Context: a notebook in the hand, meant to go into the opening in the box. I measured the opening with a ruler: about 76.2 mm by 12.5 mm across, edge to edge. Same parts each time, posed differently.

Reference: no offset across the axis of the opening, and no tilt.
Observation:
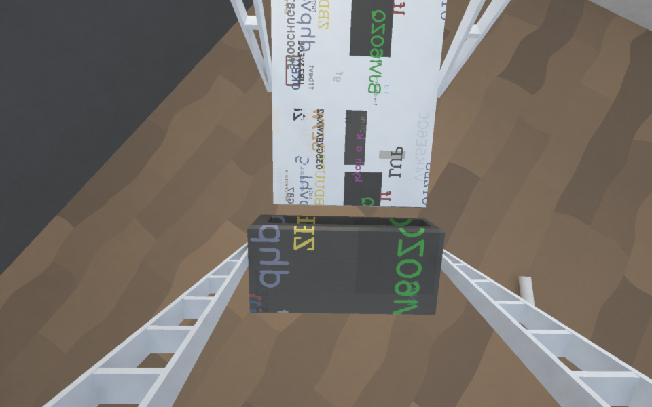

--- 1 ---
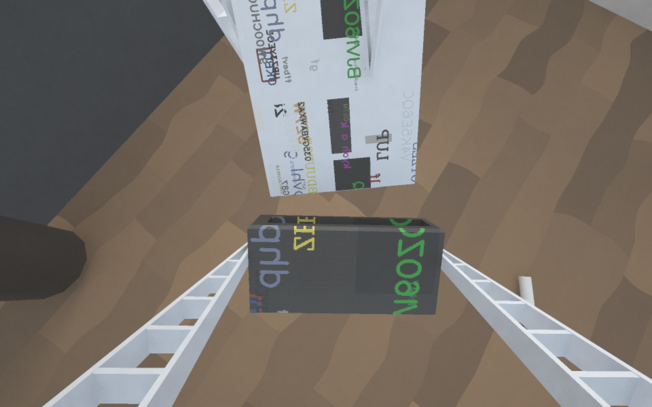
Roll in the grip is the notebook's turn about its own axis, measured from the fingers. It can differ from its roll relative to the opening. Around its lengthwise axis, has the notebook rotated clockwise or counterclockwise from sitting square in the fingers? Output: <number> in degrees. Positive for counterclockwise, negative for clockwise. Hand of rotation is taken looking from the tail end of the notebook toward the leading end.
20
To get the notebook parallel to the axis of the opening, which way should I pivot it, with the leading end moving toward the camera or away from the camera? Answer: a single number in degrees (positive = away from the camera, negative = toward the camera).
-15
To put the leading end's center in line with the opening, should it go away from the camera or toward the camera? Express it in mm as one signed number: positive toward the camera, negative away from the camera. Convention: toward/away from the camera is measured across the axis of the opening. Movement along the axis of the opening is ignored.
8.0
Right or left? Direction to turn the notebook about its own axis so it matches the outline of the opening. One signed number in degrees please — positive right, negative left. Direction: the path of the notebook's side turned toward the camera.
1
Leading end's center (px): (341,188)
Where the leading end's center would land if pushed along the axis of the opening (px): (340,216)
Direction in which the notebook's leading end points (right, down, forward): [0.09, 0.90, 0.44]

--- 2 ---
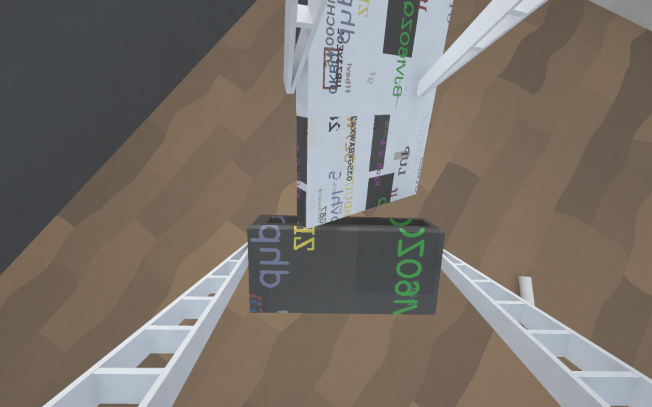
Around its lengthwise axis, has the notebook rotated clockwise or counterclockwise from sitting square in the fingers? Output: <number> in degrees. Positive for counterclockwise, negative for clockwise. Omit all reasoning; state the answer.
12
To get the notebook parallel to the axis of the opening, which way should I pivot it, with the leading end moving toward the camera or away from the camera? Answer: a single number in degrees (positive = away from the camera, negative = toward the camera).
-13
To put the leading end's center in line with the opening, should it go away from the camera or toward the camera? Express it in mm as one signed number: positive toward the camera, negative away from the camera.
1.6
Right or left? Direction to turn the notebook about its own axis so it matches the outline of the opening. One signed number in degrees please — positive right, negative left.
-36
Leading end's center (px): (364,206)
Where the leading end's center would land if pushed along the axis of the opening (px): (363,221)
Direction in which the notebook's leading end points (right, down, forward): [-0.04, 0.91, 0.41]

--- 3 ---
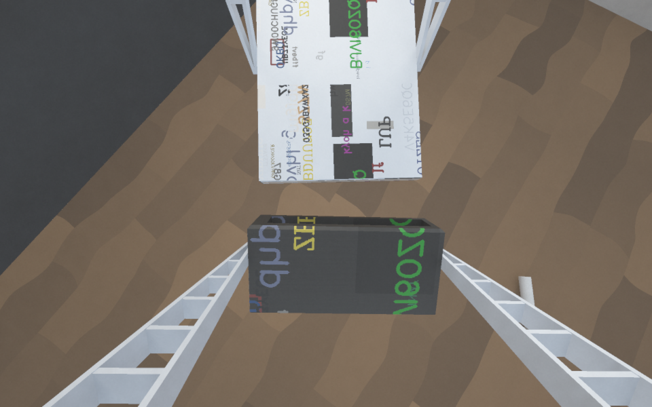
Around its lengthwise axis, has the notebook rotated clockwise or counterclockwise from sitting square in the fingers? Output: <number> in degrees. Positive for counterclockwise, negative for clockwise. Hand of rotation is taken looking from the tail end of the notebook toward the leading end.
1
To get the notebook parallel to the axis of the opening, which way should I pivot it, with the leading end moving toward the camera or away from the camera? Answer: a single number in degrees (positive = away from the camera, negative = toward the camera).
14
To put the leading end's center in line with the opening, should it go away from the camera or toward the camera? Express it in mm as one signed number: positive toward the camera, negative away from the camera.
-6.2
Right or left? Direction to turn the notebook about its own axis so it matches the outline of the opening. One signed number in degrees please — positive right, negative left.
-1
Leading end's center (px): (340,181)
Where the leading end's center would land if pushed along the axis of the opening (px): (338,224)
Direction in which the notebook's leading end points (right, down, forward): [0.03, 1.00, -0.05]

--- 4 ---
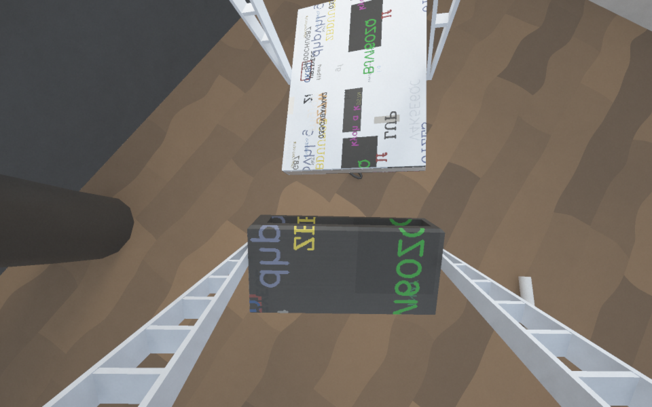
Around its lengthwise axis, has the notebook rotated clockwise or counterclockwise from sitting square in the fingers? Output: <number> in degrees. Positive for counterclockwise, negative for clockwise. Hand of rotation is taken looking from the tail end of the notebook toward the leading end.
-1
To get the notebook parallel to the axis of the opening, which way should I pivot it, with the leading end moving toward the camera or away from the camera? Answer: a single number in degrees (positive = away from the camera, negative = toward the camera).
21
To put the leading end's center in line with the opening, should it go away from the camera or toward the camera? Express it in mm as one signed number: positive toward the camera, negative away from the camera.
7.4
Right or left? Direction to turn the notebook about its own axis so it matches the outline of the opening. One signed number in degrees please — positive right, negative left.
21
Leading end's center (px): (348,171)
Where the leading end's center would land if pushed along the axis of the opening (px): (346,217)
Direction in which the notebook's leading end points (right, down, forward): [-0.07, 0.98, -0.17]

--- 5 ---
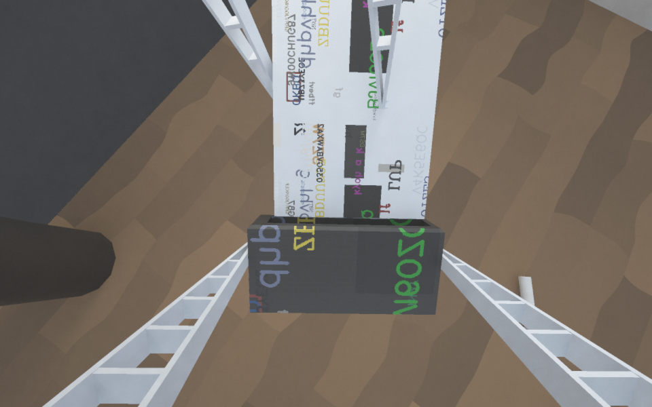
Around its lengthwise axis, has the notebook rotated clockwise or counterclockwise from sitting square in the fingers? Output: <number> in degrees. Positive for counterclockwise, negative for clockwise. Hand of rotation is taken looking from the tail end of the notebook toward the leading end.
21
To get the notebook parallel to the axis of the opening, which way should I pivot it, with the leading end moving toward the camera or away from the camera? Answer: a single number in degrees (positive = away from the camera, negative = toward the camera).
0
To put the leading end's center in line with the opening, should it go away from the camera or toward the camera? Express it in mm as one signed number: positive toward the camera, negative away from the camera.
0.9
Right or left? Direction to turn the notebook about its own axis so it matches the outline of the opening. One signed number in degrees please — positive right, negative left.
0
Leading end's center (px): (349,216)
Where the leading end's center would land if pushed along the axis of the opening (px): (348,220)
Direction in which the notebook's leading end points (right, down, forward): [-0.03, 0.98, 0.19]
